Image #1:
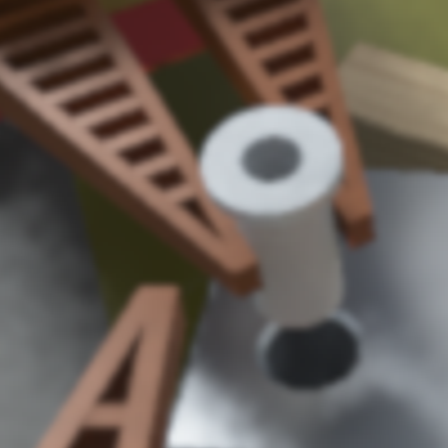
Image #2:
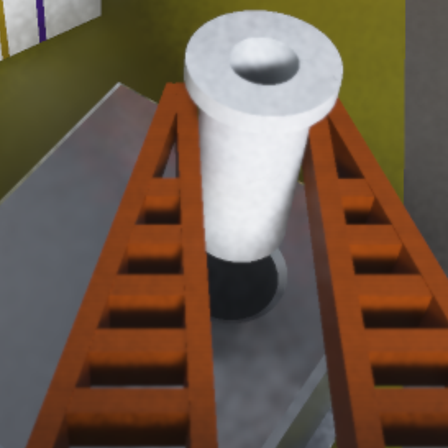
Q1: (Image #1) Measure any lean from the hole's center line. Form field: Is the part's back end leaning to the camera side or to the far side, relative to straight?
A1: The back end leans 4.6° to the camera side.
